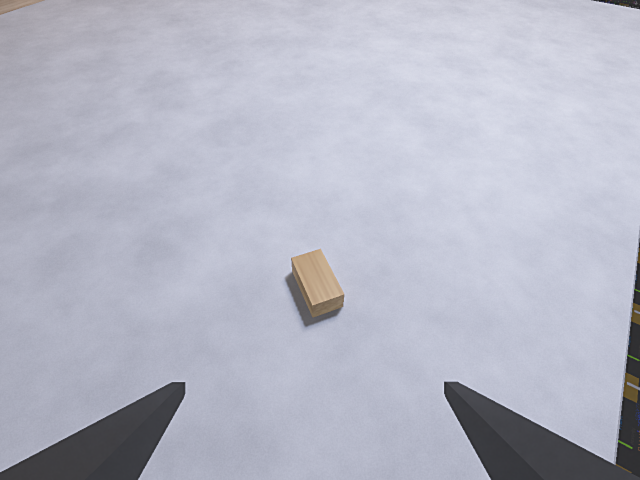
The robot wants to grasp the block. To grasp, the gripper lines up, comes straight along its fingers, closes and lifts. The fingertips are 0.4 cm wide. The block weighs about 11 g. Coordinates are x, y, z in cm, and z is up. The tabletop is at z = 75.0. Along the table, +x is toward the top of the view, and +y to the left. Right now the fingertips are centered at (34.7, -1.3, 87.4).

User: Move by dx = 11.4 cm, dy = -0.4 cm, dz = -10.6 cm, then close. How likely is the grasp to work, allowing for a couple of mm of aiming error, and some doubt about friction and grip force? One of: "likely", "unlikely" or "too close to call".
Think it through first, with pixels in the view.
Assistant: Open fingertips: (265, 278) and (378, 278)
Their height above the table: 1.8 cm
Way in: clear.
The fingers overlap it by 0.1 cm from their tips.
They meet a corner or a slope.
That's too steep for friction to hold.
Answer: unlikely

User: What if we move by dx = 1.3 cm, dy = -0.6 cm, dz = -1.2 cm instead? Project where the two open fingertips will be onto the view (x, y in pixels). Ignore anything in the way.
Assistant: (218, 362) and (443, 362)

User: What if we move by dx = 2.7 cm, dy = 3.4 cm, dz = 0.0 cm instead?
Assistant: (105, 309) and (331, 309)

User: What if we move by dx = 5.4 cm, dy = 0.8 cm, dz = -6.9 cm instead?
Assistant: (226, 331) and (376, 331)

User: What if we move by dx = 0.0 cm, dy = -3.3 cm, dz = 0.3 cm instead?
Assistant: (293, 384) and (555, 384)
